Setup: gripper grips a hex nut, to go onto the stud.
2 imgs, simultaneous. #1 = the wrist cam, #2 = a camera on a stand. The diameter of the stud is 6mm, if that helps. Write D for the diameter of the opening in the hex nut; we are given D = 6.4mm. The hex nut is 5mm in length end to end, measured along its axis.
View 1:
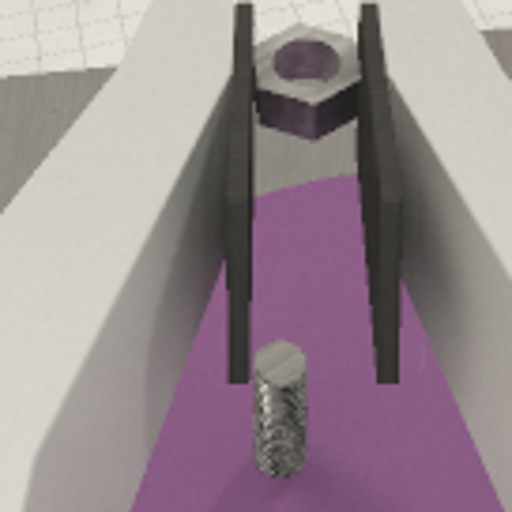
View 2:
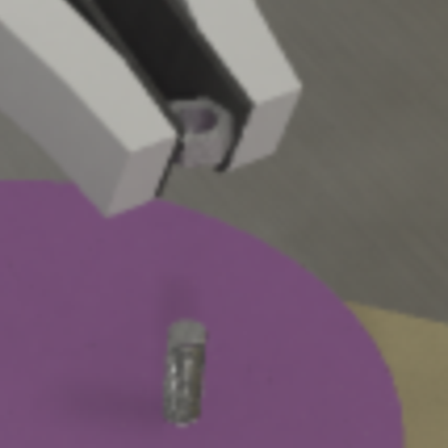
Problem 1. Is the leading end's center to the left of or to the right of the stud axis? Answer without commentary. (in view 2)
left
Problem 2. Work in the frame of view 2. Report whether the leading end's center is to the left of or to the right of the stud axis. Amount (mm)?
left, 1.2 mm
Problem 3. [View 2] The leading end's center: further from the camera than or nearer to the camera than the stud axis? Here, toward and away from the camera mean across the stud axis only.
nearer
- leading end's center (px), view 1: [306, 101]
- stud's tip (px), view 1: [280, 361]
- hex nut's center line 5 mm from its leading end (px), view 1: [306, 62]
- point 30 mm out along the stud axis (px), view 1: [281, 167]
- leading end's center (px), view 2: [193, 147]
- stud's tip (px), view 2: [187, 331]
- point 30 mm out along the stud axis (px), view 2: [199, 179]
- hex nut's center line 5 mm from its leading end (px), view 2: [196, 120]
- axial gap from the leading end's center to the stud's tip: 37.8 mm
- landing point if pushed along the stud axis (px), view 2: [178, 340]
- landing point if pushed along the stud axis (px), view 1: [302, 353]
